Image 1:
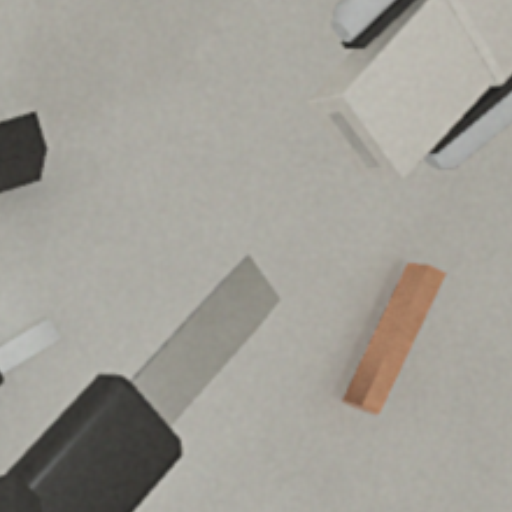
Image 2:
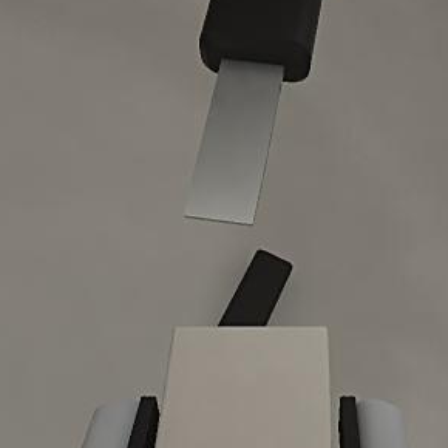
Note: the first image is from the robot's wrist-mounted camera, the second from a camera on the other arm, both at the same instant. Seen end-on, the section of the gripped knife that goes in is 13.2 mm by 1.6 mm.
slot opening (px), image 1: (354, 140)
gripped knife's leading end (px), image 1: (264, 277)
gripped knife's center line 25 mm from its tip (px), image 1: (190, 359)
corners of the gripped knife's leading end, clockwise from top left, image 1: (247, 255), (249, 255), (281, 299), (278, 299)
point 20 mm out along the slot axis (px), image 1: (284, 217)
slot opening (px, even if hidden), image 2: (252, 345)
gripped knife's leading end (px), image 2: (218, 221)
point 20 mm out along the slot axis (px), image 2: (257, 249)
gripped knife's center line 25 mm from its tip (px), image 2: (241, 115)
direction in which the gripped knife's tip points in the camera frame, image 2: [-0.14, 0.91, -0.39]
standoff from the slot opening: 30.1 mm
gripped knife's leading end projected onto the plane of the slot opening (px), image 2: (203, 357)
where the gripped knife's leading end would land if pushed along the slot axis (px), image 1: (363, 169)
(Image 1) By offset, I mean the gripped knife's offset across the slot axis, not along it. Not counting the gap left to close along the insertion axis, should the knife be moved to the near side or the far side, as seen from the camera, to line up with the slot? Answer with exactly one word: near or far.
near
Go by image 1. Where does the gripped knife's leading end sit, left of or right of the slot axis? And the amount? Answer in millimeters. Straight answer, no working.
5.2 mm right
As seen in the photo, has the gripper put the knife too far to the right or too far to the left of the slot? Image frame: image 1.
It has put it too far to the right.
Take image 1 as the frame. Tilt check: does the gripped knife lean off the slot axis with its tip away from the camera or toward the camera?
away
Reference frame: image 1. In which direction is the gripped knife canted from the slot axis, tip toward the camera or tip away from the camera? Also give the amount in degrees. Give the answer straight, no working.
15.4° away
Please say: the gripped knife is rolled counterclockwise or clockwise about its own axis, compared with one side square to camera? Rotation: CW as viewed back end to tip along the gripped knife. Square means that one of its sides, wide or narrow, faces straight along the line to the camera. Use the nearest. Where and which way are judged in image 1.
clockwise
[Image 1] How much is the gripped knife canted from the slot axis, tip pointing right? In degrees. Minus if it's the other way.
0.0
